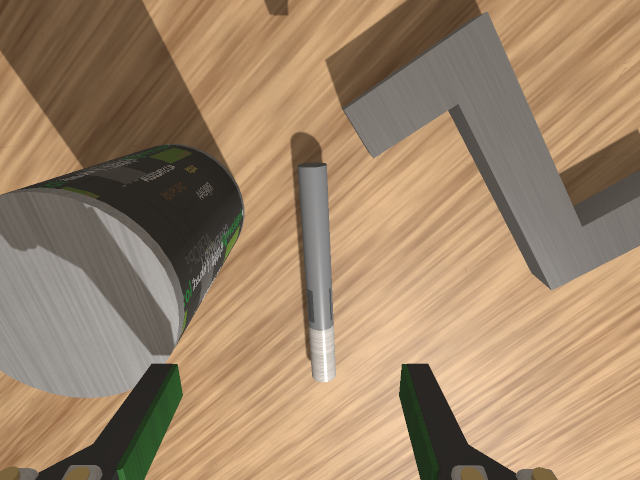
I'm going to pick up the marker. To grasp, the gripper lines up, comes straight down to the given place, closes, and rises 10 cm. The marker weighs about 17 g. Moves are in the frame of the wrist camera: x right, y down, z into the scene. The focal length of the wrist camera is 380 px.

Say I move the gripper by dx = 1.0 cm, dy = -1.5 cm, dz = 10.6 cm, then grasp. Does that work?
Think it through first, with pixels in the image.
Open fingertips: [262, 289] and [378, 289]
Their height above the table: 1.4 cm
Way in: clear.
The fingers overlap it by 0.2 cm from their tips.
They meet a corner or a slope.
That's too steep for friction to hold.
Answer: No.

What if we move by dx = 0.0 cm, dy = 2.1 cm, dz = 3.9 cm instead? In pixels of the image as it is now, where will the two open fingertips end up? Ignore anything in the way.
[215, 396] and [380, 396]

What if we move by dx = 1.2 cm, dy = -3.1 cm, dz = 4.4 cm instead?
[245, 269] and [405, 269]

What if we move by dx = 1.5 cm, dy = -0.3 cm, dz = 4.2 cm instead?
[253, 336] and [415, 336]

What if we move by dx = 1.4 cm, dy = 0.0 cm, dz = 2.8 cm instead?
[242, 352] and [419, 352]

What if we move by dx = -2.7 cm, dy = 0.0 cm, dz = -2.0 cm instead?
[48, 407] and [311, 408]

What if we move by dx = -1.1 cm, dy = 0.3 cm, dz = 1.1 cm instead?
[162, 376] and [362, 376]

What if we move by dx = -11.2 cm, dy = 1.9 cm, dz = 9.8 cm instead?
[47, 349] and [167, 349]

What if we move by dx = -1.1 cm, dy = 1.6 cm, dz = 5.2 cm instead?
[199, 371] and [351, 372]
